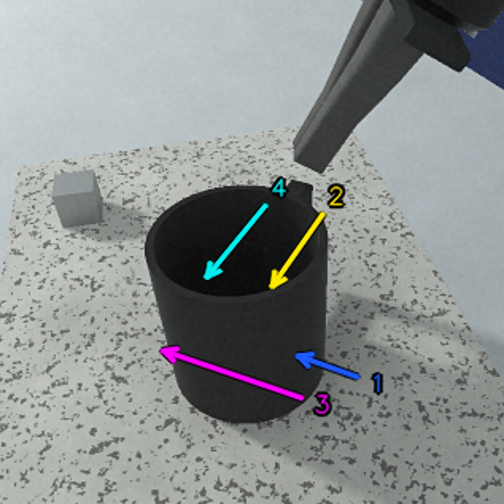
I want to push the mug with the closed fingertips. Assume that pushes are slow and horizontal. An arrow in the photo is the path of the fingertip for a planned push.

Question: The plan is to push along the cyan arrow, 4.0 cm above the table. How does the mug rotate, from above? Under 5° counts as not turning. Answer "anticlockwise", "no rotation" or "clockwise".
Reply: anticlockwise
